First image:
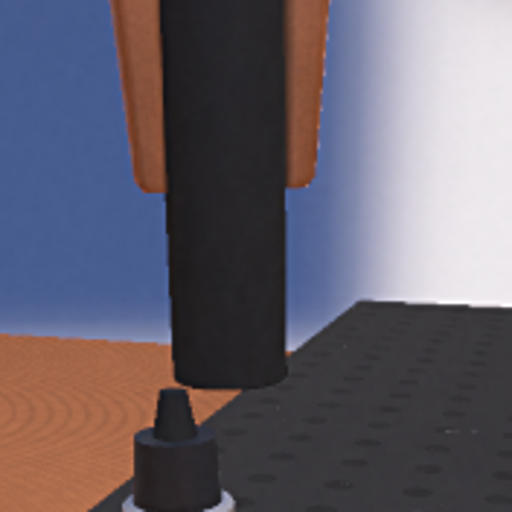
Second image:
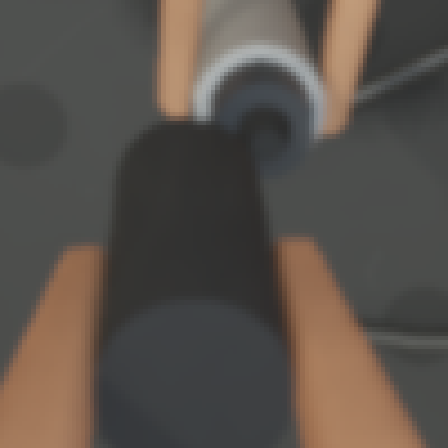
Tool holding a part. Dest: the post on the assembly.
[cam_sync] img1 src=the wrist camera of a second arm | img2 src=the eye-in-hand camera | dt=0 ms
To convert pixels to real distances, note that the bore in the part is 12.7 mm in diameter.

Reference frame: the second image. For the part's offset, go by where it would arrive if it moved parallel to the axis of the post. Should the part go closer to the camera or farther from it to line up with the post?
Closer
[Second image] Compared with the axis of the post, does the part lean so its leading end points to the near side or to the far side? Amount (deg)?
0°
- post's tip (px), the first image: (173, 390)
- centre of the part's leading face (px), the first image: (230, 377)
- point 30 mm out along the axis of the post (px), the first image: (162, 150)
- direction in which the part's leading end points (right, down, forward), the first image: [0.02, 0.94, 0.34]
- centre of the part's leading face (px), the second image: (187, 186)
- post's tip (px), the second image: (267, 146)
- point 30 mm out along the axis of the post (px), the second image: (285, 237)
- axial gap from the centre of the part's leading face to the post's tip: 0.1 mm
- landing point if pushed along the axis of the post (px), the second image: (187, 186)
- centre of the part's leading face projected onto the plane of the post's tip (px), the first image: (230, 378)
